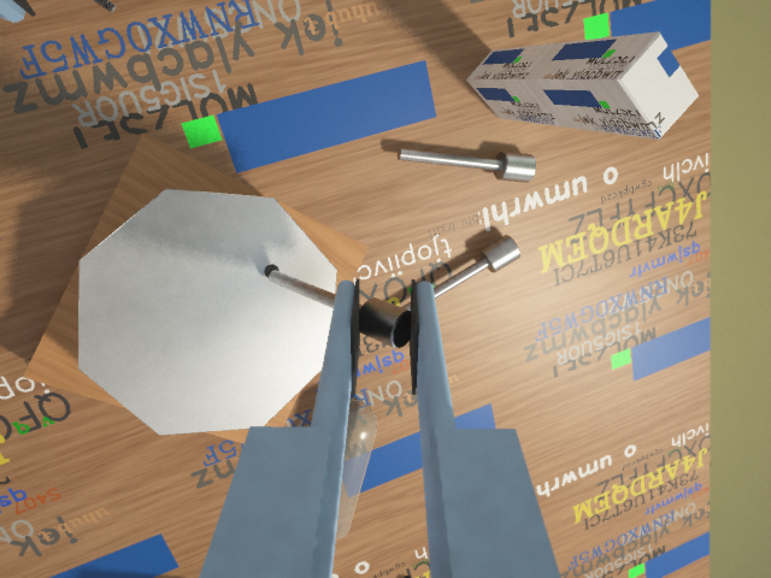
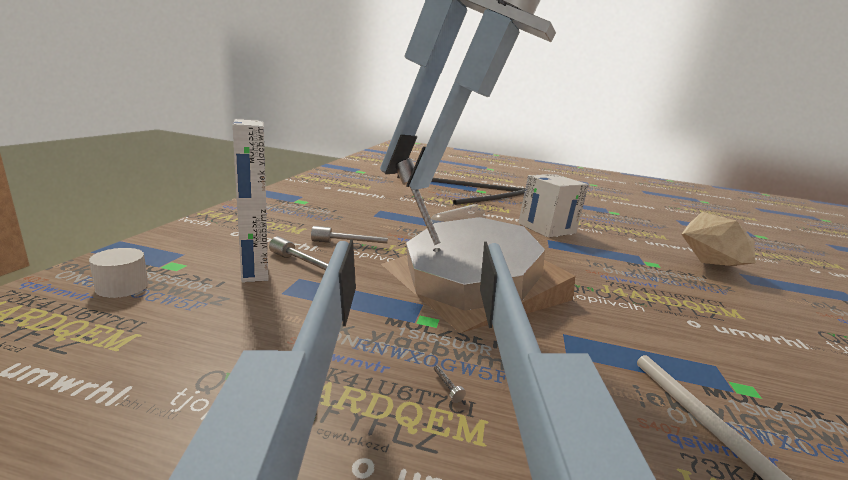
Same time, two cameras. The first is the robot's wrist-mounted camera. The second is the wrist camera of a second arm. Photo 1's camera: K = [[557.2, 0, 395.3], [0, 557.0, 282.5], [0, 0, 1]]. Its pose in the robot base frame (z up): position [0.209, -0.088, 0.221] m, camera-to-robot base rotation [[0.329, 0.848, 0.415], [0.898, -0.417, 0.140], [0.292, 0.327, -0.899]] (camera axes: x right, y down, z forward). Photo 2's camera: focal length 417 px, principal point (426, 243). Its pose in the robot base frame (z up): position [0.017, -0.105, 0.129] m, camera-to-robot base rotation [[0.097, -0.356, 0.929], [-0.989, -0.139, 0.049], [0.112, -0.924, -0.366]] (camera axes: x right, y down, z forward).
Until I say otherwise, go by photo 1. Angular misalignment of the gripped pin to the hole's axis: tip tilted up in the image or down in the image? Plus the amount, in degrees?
up, 11 deg

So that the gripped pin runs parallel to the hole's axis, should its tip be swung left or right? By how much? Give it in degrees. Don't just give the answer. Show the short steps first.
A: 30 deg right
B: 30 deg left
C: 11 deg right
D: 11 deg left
Tip at (273, 276)
50 mm back along its center line: (381, 320)
If it were straight, that would be at (307, 301)
The difference has a component of 81.0 px right
At about 3.27 px/mm, that's 81.0 / 3.27 = 24.8 mm
Its tail end leans asin(24.8 / 50) = 30° that way, so its tip points left
Answer: A

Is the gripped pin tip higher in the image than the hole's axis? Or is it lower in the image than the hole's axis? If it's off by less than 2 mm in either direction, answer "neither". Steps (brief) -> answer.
Tip at (273, 276), hole at (271, 271)
Gap along the axis ≈ 3.7 mm
Pushed straight in, it lands at (271, 275)
Its miss has a component of 3.6 px down in the image
Scale that way ≈ 2.71 px/mm
Offset = 3.6 / 2.71 = 1.3 mm
Answer: neither
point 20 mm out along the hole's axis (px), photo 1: (282, 279)
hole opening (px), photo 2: (436, 249)
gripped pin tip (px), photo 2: (437, 244)
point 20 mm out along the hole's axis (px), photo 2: (435, 222)
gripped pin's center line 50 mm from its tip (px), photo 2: (408, 174)
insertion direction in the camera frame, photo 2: [0.06, 0.88, 0.47]
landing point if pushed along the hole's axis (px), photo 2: (437, 249)

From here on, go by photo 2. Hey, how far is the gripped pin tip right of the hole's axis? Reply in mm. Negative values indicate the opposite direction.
+0.6

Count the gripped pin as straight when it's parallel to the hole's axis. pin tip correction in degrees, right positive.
-20

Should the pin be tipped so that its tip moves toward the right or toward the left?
Its tip should move toward the left.
